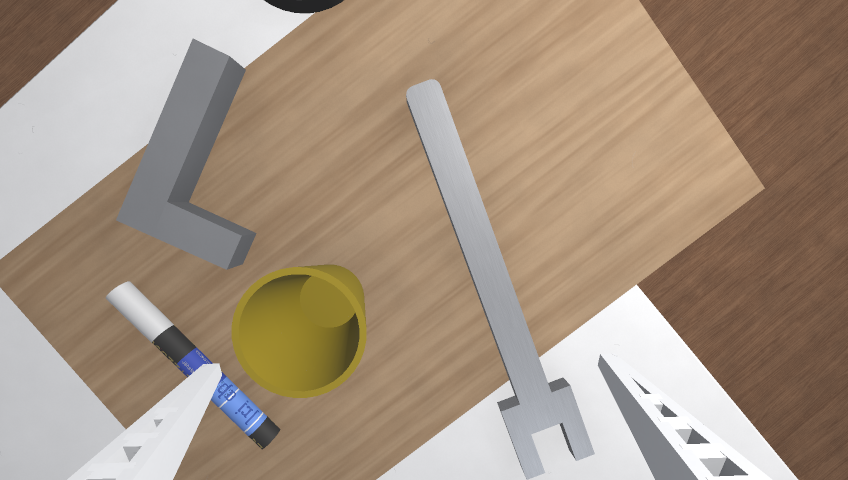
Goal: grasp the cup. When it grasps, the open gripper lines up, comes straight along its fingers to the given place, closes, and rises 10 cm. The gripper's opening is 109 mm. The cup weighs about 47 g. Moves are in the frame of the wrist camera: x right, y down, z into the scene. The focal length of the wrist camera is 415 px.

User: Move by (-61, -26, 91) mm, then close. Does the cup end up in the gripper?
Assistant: No.

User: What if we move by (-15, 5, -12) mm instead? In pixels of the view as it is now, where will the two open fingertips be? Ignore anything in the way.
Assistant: (138, 405) and (561, 393)

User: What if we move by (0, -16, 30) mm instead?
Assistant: (262, 298) and (564, 291)
